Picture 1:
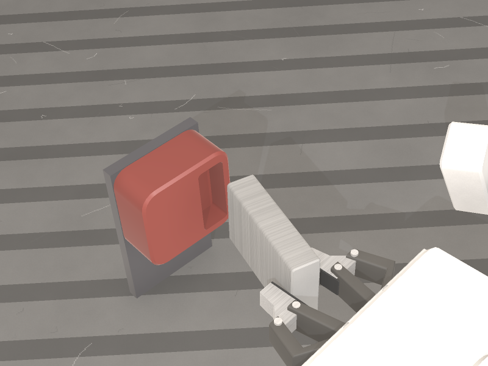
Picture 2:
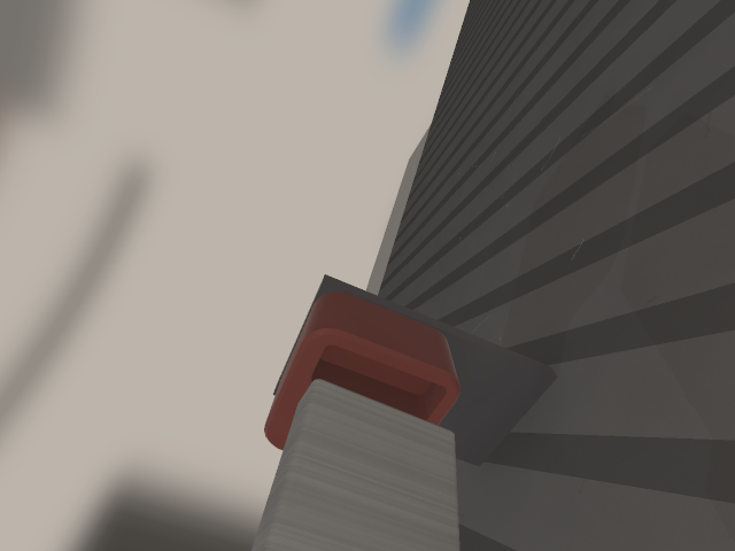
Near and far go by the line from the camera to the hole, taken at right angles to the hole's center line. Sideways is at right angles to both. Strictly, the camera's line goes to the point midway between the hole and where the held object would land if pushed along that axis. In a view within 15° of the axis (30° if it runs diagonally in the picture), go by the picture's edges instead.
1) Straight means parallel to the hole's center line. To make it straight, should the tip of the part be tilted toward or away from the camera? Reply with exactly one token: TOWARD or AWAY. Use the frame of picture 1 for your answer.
TOWARD

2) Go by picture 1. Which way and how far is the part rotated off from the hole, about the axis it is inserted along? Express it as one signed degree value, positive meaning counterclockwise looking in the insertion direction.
-2.3°

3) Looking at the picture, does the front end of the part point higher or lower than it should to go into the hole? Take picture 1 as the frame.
higher

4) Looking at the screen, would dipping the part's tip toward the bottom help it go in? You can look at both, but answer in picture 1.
Yes

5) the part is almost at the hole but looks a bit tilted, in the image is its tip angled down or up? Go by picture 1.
its tip is angled up.

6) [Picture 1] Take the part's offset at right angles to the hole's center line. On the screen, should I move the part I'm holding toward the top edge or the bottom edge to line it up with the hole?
bottom

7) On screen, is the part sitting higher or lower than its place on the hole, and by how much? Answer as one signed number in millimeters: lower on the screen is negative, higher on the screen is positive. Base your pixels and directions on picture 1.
+5.7 mm
